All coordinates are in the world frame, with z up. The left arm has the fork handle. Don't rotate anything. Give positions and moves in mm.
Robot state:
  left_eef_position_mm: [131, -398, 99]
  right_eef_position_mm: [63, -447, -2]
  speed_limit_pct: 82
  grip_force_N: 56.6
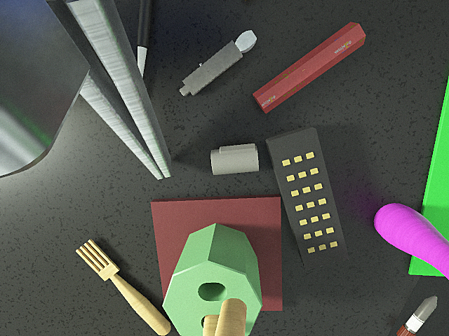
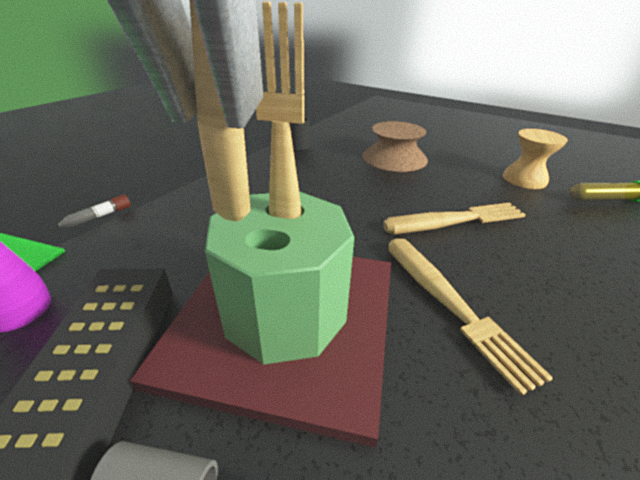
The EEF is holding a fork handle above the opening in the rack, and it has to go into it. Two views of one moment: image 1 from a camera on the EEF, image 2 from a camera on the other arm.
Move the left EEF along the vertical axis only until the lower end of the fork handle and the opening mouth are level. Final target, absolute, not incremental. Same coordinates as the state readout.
[131, -398, 90]

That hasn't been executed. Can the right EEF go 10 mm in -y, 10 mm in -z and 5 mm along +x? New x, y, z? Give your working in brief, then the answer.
Now at [63, -447, -2]
Move by [5, -10, -10]
x: 63 + 5 = 68
y: -447 - 10 = -457
z: -2 - 10 = -12
=> [68, -457, -12]
